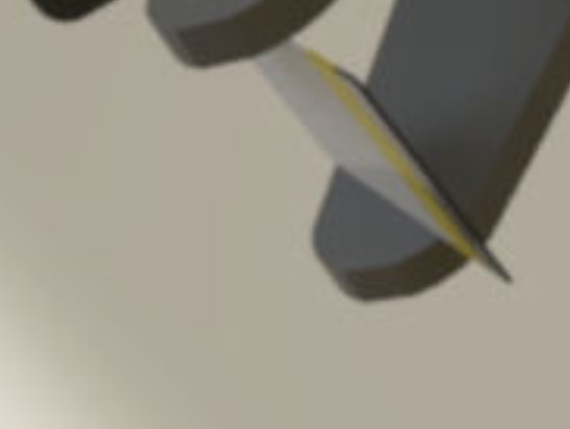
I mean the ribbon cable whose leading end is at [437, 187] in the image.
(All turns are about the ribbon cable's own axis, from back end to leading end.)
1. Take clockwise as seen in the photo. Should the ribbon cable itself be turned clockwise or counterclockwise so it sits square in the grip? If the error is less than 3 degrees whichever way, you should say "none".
clockwise
